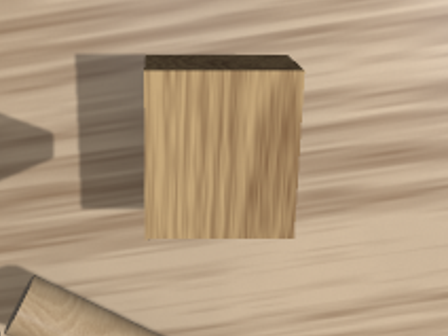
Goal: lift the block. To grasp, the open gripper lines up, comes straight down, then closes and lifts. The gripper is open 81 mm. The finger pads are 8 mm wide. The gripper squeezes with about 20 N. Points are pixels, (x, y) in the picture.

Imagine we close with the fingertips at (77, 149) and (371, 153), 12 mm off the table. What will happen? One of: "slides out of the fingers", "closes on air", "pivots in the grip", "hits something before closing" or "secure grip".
secure grip
